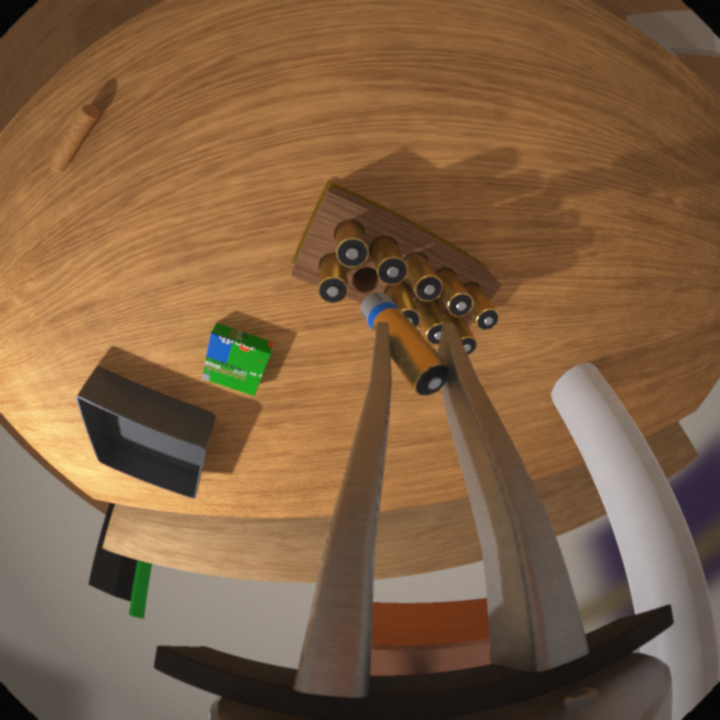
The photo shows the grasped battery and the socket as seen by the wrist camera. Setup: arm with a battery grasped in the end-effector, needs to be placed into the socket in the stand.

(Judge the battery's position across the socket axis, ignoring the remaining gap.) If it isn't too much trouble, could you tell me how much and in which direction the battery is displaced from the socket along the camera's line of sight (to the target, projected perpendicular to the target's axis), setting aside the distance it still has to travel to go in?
6 mm toward the camera
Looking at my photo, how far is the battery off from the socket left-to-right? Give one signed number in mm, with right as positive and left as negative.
+2 mm
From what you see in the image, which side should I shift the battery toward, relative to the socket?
The left
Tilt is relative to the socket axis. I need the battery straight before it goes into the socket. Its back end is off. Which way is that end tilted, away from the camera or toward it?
Away from the camera.
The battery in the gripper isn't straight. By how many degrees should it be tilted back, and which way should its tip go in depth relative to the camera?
3°, tip away from the camera
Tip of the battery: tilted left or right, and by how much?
Left by 16°
